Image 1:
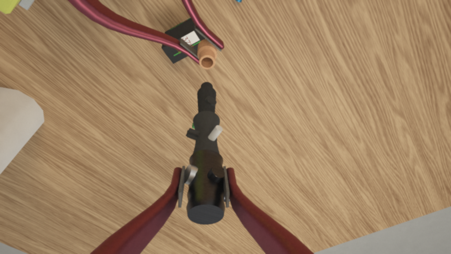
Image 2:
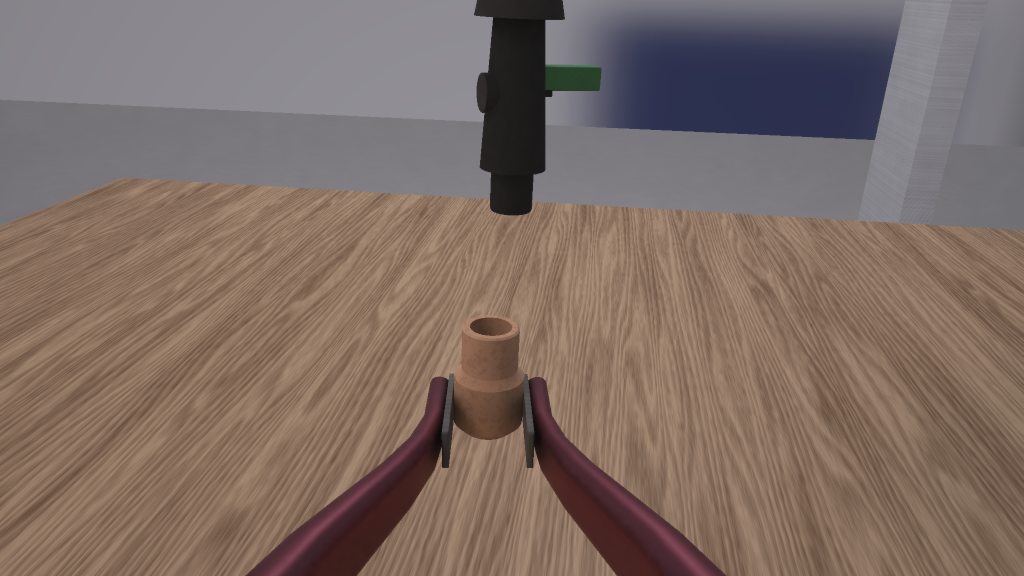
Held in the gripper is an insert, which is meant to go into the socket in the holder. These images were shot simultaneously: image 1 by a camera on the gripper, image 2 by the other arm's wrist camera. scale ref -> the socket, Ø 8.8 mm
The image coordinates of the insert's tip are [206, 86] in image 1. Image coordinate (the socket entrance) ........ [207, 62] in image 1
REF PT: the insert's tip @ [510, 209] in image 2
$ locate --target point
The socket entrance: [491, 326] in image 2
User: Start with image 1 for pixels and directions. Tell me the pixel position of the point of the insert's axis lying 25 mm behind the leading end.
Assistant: [206, 109]
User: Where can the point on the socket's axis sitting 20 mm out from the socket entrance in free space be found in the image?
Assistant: [207, 78]
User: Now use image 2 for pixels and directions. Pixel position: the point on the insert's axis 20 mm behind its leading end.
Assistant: [515, 107]
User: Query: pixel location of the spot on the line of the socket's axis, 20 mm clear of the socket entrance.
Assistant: [494, 234]
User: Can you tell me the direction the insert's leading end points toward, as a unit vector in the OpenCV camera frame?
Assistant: [-0.04, 0.92, 0.38]
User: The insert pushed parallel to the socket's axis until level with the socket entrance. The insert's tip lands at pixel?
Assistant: [505, 321]
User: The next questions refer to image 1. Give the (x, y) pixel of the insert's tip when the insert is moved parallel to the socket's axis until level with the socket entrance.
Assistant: [206, 67]
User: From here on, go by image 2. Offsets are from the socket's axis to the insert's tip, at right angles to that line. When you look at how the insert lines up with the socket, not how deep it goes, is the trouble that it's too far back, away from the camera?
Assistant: Yes
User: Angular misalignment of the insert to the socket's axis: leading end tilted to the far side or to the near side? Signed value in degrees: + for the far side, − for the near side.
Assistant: 0.0
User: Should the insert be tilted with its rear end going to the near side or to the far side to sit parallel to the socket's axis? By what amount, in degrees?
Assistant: 0.0°
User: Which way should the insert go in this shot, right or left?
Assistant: It should go left.
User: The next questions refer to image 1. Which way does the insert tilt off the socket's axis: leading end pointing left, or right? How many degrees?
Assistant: 0.0°
